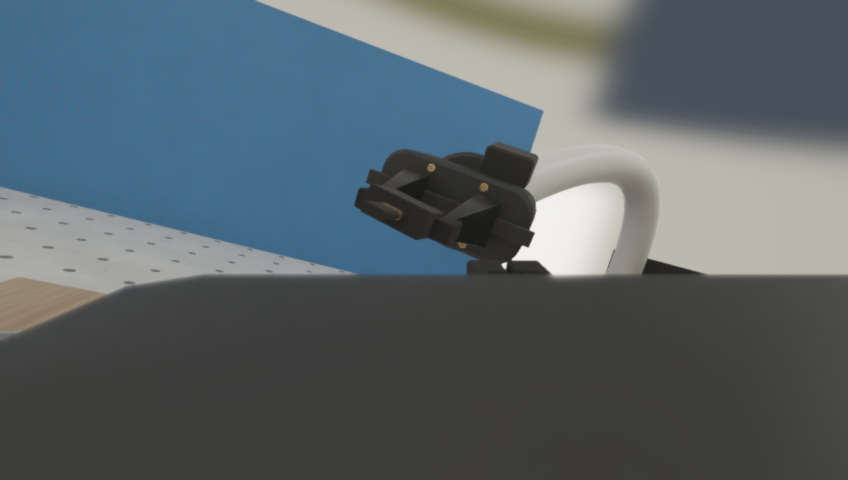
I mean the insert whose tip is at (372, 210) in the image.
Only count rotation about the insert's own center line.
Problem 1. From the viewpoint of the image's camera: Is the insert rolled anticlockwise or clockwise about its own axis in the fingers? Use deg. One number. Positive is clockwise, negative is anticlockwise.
4
